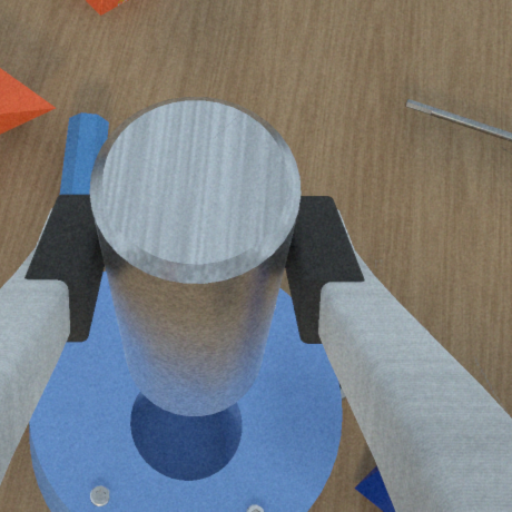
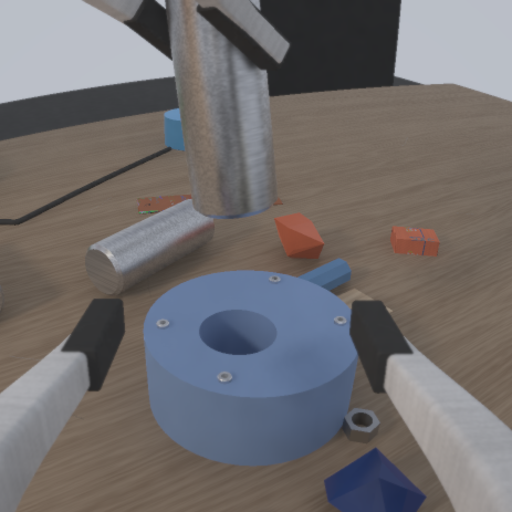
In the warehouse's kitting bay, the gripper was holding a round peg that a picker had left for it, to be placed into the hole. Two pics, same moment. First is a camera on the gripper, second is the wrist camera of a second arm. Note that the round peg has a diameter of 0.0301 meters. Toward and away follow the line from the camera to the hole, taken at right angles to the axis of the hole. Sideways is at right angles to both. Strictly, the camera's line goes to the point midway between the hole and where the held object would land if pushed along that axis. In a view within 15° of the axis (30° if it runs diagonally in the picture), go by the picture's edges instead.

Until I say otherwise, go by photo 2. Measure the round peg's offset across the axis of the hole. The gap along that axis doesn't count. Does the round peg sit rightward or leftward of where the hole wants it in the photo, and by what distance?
Leftward, 2 mm
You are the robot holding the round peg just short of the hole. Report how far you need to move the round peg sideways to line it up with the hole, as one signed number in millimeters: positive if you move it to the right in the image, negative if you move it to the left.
+2 mm
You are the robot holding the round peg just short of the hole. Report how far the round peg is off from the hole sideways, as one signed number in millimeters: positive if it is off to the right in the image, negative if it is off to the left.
-2 mm
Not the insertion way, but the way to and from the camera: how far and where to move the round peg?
5 mm closer to the camera
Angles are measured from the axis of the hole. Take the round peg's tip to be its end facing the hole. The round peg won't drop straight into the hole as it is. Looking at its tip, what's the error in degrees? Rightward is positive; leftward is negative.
+8°
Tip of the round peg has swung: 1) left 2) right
2
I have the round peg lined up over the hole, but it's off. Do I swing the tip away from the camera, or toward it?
Away from the camera.
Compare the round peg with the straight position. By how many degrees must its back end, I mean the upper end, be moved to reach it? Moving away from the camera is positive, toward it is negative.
-4°
